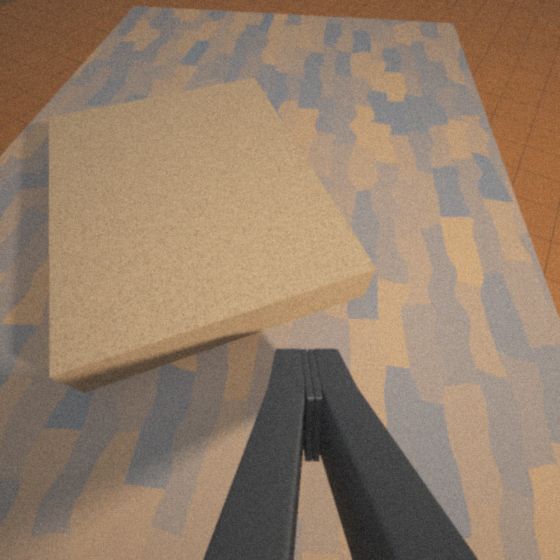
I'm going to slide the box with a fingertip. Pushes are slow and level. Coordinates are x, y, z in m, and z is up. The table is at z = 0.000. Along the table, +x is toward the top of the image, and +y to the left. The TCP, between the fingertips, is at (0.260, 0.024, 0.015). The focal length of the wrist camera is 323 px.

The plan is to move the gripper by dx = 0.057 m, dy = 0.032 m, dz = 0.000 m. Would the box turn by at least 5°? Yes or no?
No

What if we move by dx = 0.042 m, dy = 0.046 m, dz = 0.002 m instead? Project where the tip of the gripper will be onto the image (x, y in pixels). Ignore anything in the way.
(199, 280)

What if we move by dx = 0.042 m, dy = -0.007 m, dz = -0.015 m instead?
(315, 298)
